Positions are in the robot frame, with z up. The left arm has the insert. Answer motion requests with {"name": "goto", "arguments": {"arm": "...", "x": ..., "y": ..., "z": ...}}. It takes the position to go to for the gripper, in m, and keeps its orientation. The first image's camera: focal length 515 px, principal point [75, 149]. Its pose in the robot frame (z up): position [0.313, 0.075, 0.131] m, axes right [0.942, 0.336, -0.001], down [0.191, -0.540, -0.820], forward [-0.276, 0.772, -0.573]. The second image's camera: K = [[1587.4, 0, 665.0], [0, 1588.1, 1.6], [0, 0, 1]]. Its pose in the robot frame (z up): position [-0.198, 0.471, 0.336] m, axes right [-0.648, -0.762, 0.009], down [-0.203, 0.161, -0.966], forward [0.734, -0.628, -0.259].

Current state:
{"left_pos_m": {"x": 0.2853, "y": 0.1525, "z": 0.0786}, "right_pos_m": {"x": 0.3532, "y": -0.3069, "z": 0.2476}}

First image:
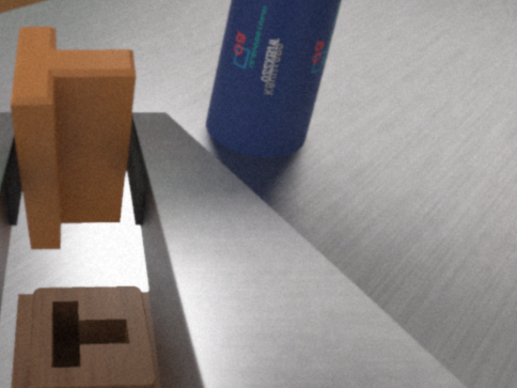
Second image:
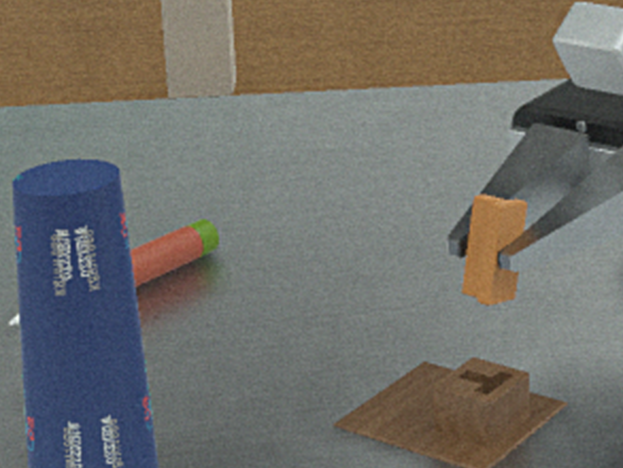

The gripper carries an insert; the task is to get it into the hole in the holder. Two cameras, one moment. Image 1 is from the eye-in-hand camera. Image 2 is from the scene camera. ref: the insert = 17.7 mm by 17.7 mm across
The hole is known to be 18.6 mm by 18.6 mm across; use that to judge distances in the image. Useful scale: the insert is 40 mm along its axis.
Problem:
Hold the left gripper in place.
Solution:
{"name": "goto", "arguments": {"arm": "left", "x": 0.2853, "y": 0.1525, "z": 0.0786}}
